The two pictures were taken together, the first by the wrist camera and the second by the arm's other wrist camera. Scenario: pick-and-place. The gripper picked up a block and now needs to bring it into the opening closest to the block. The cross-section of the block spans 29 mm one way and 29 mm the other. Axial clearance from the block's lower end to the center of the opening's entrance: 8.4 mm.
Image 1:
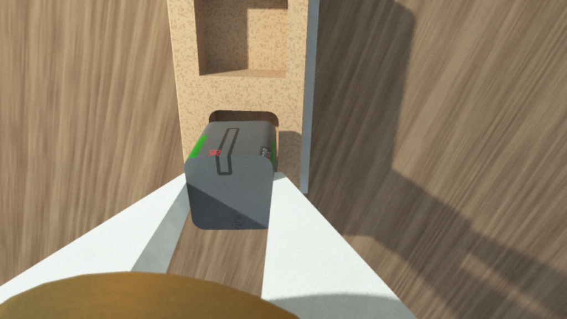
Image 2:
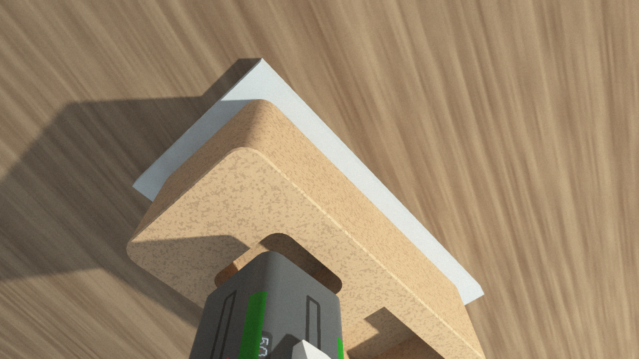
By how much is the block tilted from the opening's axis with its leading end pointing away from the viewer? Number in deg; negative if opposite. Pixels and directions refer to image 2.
0.0
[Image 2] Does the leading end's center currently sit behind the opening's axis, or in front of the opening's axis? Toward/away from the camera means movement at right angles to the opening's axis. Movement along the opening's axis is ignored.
in front
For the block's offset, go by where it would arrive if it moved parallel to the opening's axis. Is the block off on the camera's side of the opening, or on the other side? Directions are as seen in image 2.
the camera's side
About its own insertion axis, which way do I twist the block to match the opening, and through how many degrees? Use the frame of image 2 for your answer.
Clockwise, through 2.5 degrees.
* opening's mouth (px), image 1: [244, 143]
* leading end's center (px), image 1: [242, 154]
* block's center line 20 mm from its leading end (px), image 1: [235, 177]
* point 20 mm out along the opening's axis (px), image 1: [238, 163]
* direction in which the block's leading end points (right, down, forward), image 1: [0.02, -0.44, 0.90]
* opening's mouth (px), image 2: [278, 283]
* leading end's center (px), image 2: [273, 302]
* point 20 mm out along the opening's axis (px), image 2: [272, 339]
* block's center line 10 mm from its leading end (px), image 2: [269, 332]
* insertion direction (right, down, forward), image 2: [-0.01, -0.51, 0.86]
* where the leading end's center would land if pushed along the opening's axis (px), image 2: [275, 281]
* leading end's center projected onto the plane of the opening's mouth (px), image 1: [244, 146]
